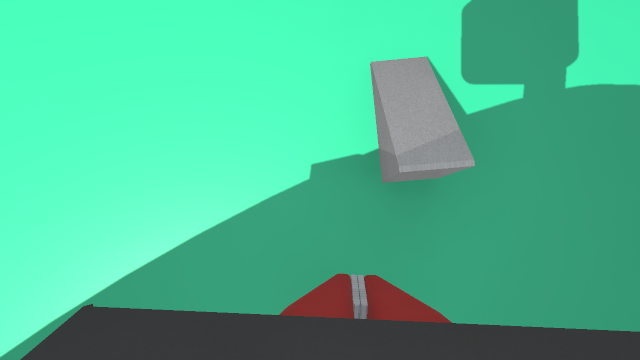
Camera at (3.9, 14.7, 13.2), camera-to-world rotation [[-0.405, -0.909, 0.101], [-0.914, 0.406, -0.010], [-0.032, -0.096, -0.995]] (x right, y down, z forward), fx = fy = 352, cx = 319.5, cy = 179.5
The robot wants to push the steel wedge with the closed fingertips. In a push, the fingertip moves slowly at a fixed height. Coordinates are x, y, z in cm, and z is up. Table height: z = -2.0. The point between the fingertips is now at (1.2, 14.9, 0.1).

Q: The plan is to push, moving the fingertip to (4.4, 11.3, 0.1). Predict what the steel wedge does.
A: It slides along with almost no turn.

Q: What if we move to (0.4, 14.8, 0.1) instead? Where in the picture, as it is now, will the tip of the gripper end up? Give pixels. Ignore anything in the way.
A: (367, 305)

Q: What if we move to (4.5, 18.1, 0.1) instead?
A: (241, 235)

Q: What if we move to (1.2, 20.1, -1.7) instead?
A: (238, 327)
